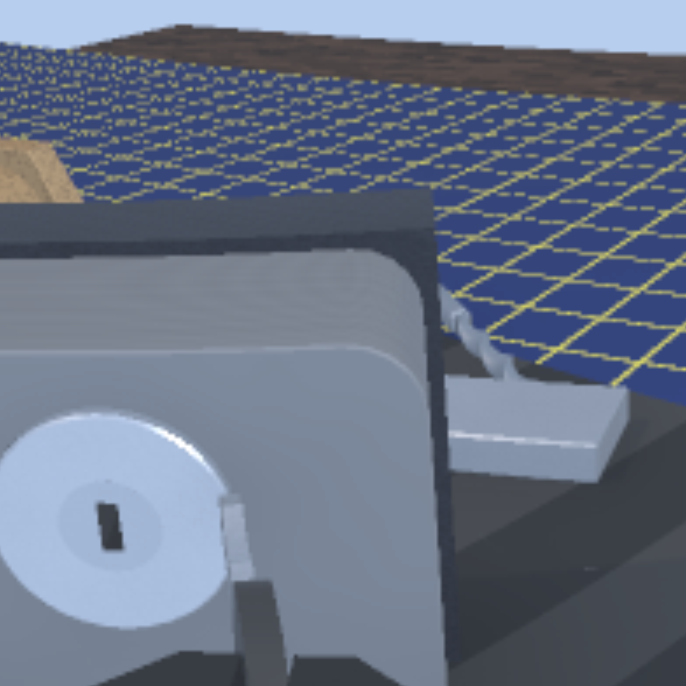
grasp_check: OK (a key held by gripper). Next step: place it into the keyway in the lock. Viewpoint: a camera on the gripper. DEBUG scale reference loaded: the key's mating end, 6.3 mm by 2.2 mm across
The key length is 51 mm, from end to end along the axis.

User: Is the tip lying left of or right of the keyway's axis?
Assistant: Right

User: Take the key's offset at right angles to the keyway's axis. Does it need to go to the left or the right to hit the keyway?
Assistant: left

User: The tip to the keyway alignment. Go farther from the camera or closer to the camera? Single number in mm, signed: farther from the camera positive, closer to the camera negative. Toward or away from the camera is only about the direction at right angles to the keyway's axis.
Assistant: +9.3

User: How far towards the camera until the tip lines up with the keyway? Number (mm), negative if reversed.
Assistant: -9.3

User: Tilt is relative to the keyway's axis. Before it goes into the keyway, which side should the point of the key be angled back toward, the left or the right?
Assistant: It should be angled back toward the right.

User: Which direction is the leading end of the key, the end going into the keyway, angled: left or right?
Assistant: left

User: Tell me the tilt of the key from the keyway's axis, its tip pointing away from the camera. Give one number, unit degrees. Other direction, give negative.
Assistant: +4
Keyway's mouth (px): (110, 527)
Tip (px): (229, 501)
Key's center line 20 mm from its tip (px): (243, 589)
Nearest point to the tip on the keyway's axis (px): (107, 535)
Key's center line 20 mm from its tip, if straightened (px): (208, 593)
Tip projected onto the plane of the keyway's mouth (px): (231, 493)
